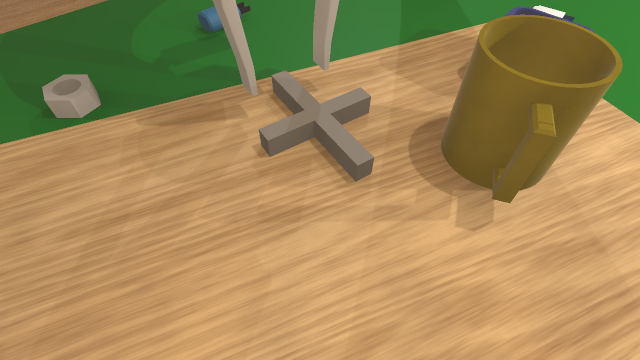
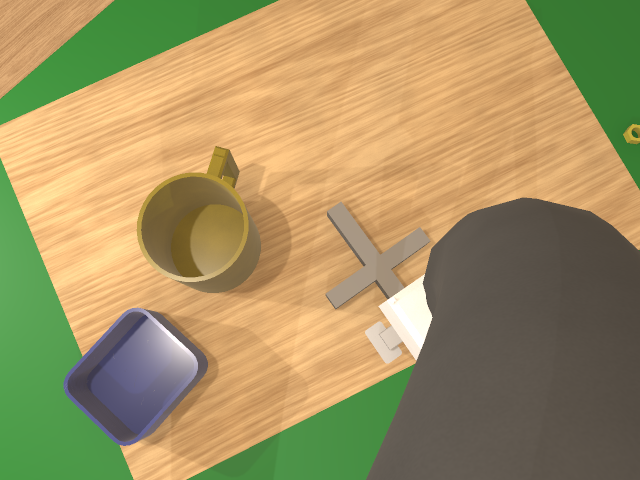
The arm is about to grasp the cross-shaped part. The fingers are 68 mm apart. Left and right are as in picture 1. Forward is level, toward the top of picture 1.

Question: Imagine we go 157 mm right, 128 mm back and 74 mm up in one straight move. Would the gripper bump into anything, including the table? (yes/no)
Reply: yes
